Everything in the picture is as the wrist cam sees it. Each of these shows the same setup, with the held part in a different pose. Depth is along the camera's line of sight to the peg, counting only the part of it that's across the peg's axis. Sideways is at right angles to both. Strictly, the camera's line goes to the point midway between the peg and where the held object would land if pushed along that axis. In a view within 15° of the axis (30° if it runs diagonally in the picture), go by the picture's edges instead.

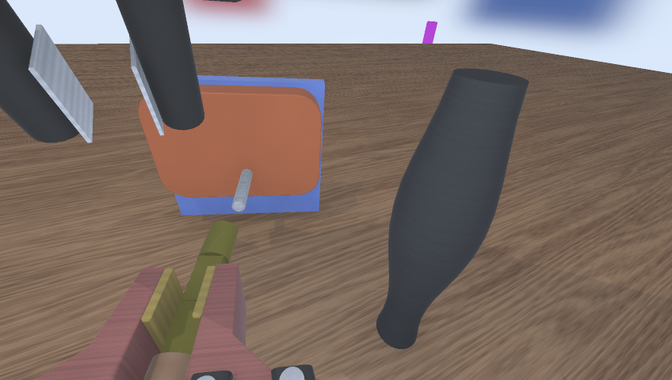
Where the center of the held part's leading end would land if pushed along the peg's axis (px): (233, 200)

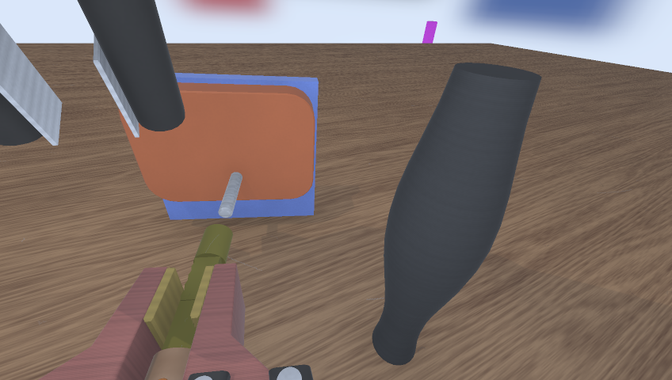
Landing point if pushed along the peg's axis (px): (224, 214)

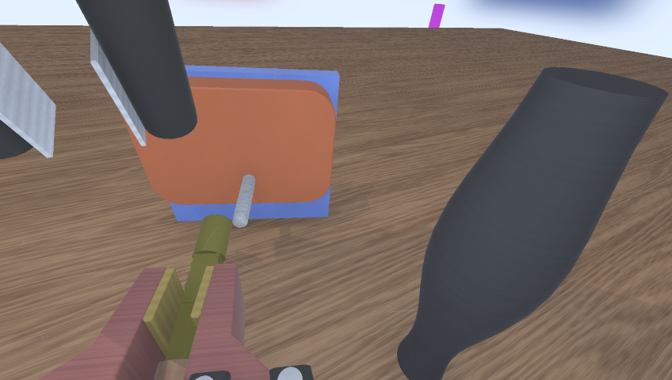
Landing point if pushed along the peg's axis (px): (218, 219)
